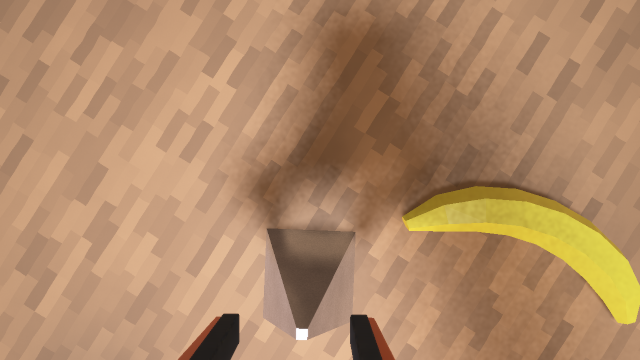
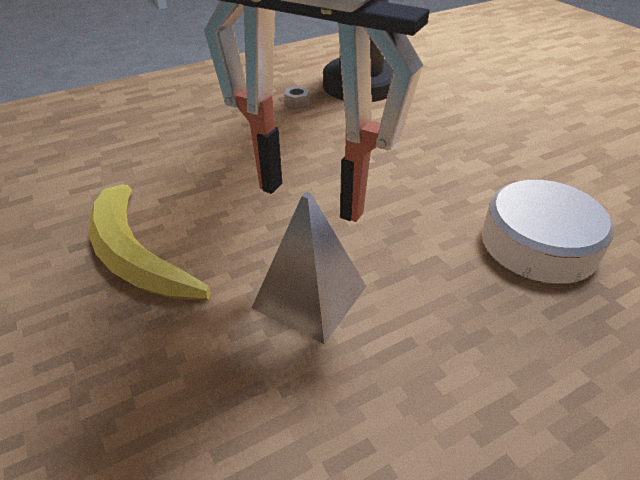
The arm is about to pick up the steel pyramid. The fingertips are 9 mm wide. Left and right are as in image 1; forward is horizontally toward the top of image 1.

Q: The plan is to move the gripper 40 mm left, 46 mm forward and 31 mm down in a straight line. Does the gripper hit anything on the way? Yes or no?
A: No
